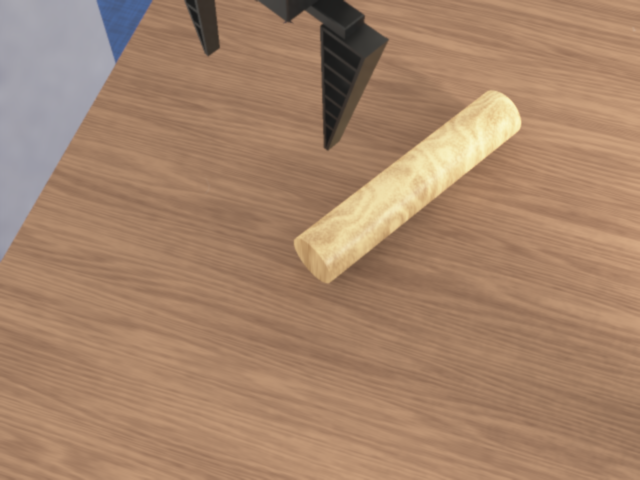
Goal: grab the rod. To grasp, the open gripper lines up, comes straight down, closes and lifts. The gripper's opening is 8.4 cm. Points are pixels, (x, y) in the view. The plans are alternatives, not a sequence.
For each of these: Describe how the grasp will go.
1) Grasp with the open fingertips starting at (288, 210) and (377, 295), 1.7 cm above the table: It's held firmly, and lifts cleanly.
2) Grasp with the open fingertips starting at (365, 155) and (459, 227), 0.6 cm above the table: It's held firmly, and lifts cleanly.
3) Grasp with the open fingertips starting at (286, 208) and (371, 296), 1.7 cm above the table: It's held firmly, and lifts cleanly.
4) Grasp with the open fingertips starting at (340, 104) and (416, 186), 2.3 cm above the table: A finger hits the rod on the way in.
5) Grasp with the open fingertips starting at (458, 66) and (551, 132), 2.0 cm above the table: The fingers miss it, and close on air.
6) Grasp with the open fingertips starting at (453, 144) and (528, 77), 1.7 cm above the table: A finger hits the rod on the way in.
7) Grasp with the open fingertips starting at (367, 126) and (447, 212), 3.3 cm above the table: It slips out as the fingers close.
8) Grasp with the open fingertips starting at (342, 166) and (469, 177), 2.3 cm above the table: It slips out of the fingers as they lift.
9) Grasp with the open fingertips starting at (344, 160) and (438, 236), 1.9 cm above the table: It's held firmly, and lifts cleanly.
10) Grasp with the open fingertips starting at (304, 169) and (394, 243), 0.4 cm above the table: It's held firmly, and lifts cleanly.
